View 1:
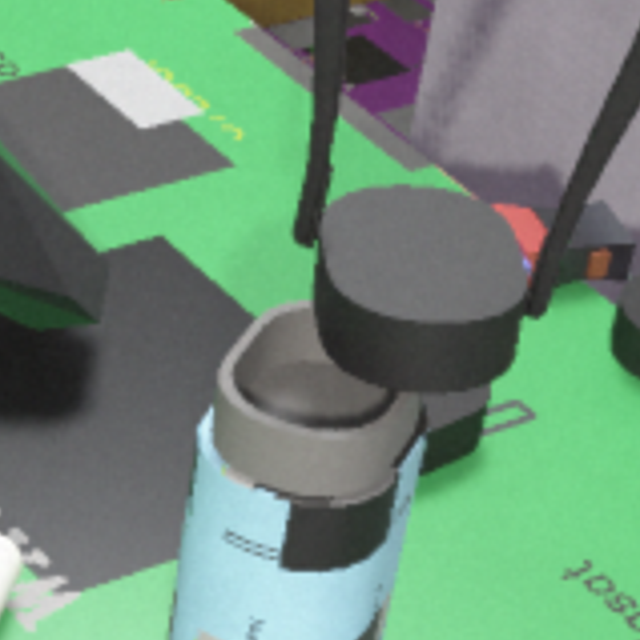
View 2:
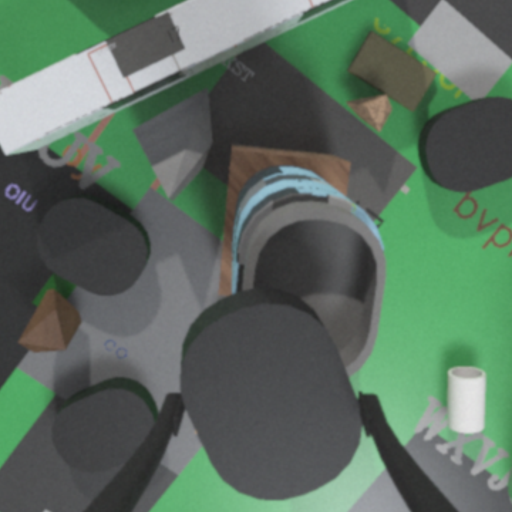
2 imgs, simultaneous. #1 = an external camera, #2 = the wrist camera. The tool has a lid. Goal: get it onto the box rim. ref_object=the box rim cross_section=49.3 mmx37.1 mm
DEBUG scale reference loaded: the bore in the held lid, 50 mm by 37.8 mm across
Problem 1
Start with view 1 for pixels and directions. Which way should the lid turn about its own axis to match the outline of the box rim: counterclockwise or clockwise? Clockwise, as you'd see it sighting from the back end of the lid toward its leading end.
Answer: clockwise
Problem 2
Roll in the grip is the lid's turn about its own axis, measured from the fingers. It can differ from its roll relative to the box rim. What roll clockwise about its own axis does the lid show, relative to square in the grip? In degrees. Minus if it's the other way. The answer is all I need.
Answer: -22
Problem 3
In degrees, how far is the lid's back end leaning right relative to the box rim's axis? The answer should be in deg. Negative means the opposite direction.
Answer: -3
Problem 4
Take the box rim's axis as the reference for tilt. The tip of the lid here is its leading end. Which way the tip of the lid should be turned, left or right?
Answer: It should be turned to the left.
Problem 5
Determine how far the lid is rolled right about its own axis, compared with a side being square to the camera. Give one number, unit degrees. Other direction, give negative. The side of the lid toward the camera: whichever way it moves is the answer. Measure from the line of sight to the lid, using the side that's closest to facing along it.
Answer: 12
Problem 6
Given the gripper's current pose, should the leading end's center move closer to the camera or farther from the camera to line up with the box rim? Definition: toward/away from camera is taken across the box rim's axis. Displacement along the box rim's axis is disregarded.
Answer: closer
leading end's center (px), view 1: [412, 322]
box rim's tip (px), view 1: [324, 367]
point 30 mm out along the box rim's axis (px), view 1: [348, 239]
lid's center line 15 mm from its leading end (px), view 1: [421, 259]
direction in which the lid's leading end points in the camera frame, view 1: [-0.05, 0.73, 0.68]
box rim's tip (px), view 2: [313, 300]
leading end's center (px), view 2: [266, 381]
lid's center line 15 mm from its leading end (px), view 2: [272, 402]
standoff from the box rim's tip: 0.0014 m
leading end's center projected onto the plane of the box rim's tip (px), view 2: [266, 379]
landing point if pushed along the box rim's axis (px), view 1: [411, 328]
